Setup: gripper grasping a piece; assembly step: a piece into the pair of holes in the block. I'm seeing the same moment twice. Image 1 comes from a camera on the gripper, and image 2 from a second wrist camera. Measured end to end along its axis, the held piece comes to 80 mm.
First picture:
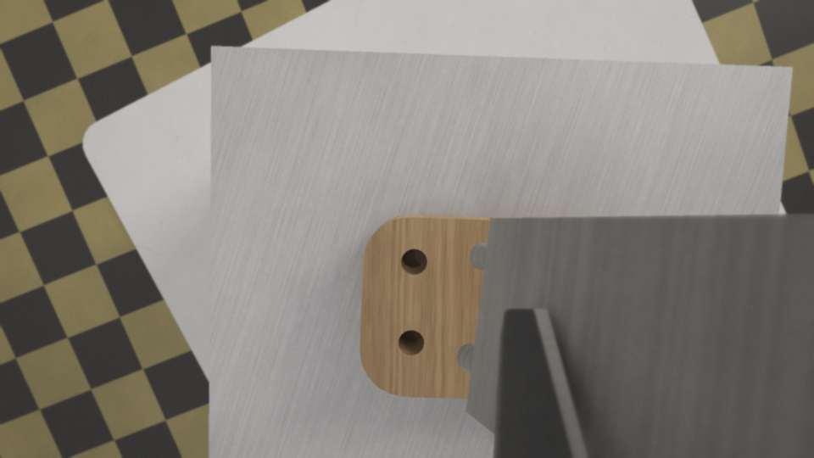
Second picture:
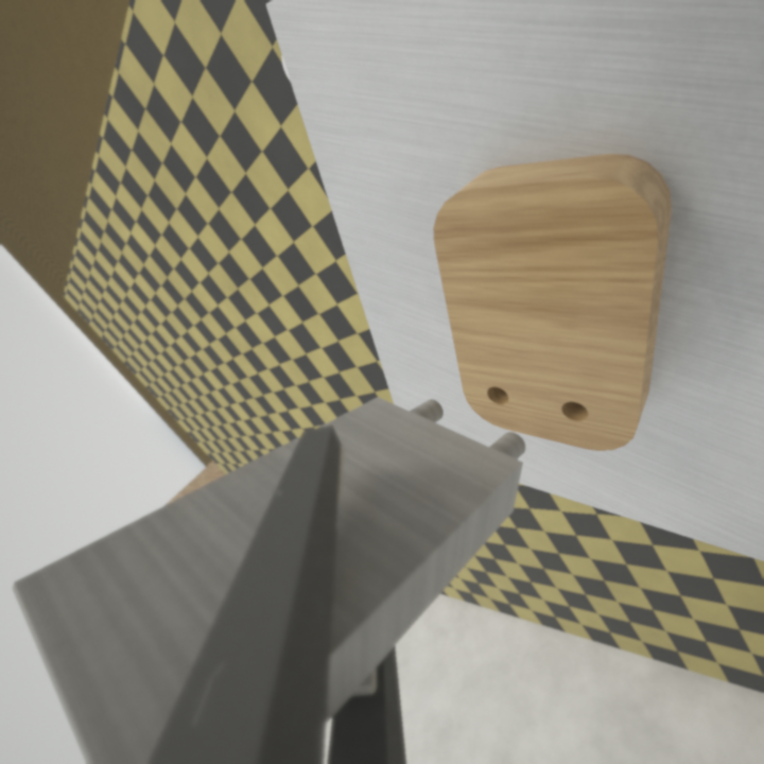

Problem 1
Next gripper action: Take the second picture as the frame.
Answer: Swing the piece's rear end 11.8 deg right and 14.9 deg farther from the camera, pivoting on its tip. Roll it 6.5 deg counterclockwise, as seen from its rear end. Move the piece 10 mm right and 9 mm farther from the camera. Then slide it straight in.

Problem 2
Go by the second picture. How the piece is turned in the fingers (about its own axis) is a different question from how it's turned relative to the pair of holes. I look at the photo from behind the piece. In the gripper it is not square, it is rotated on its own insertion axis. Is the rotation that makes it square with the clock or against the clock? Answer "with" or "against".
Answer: against

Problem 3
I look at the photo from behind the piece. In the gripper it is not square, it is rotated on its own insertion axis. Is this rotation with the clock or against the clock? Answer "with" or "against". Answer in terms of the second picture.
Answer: with

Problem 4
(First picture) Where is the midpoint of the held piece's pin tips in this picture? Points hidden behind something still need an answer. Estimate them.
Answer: (474, 306)

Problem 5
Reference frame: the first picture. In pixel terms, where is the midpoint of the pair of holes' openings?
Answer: (412, 302)

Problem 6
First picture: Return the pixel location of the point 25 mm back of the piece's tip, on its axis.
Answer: (542, 329)

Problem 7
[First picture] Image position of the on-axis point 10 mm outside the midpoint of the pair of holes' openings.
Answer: (413, 311)

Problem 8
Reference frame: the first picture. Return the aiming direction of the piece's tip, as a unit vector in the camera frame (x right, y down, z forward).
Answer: [-0.32, -0.01, 0.95]

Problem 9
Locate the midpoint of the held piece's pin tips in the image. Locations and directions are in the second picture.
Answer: (472, 425)

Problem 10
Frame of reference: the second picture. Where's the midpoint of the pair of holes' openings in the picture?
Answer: (534, 403)

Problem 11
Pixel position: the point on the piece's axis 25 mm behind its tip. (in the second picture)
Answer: (403, 475)

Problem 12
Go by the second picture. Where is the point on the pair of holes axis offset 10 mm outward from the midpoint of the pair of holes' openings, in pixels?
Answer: (520, 428)

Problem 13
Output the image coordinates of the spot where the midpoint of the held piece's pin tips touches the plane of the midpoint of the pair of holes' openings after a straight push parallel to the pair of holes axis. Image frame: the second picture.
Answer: (512, 363)

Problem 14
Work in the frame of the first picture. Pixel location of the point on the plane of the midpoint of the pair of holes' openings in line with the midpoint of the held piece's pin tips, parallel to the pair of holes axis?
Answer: (462, 284)

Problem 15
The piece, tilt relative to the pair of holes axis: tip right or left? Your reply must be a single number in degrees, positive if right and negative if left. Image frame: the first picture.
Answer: -18.6

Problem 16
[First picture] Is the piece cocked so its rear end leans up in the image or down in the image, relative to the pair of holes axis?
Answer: up

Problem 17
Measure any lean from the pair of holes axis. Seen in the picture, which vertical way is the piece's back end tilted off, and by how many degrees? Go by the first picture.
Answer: Up, 3.5°

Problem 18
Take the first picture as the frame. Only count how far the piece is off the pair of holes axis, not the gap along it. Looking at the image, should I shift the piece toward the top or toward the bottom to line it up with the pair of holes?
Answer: Shift it toward the bottom of the image.

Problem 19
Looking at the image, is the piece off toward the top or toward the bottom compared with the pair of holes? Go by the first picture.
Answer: It's off toward the top of the image.
